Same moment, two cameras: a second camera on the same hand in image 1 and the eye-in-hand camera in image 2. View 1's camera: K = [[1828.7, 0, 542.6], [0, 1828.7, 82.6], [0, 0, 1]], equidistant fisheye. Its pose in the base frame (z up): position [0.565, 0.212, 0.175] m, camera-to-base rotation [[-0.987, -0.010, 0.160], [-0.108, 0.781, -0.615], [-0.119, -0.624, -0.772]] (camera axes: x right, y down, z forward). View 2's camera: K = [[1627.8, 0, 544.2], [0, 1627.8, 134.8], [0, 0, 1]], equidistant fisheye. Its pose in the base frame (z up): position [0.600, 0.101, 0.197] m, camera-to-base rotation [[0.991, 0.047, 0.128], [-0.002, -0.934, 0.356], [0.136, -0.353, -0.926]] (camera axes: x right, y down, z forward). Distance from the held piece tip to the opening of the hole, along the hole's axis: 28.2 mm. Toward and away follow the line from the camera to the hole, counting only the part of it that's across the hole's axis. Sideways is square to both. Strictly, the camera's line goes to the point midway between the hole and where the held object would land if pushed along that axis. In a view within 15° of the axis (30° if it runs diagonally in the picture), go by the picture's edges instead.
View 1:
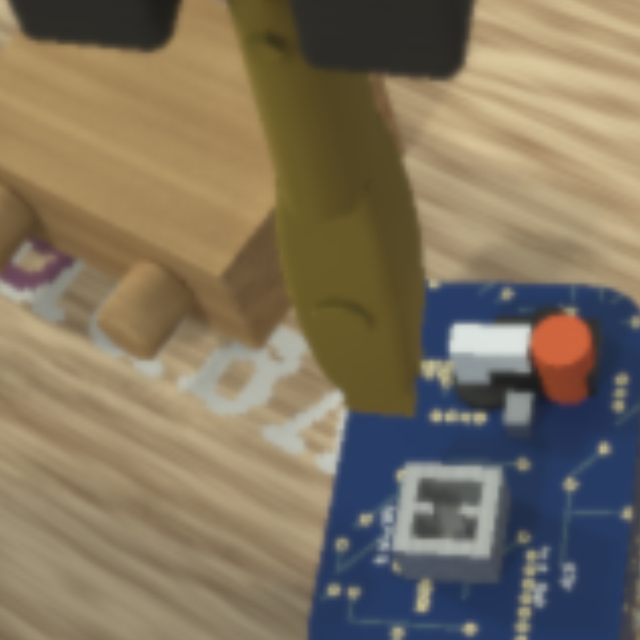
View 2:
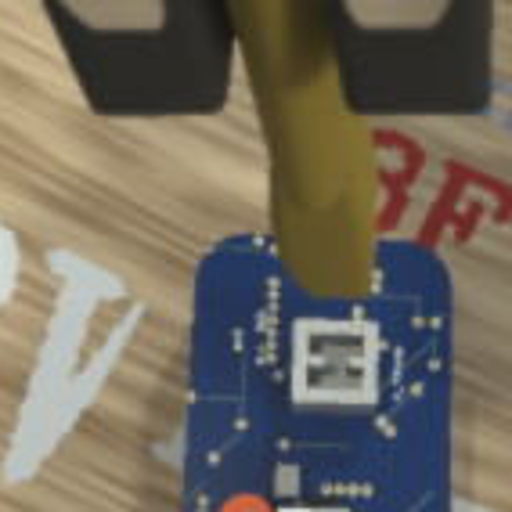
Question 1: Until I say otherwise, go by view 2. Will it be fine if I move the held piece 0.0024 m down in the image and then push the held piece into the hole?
Not yet. Swing the held piece's tail end 4.6° right, pivoting on its tip. Then make that move, and guide it straight in.
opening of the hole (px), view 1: (446, 509)
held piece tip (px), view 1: (385, 385)
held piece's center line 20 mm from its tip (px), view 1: (354, 255)
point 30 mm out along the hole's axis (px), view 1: (386, 349)
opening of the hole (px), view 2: (335, 361)
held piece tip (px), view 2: (340, 271)
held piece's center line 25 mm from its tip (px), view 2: (321, 177)
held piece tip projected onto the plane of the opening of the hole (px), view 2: (336, 340)
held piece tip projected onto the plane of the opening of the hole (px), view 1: (443, 531)
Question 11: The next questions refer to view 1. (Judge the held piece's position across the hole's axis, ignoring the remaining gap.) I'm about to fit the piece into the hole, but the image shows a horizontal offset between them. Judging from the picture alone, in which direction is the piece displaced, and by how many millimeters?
Left, 1.1 mm.
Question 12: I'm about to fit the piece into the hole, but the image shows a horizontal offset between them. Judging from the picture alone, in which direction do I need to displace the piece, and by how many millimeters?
Right, 1.1 mm.
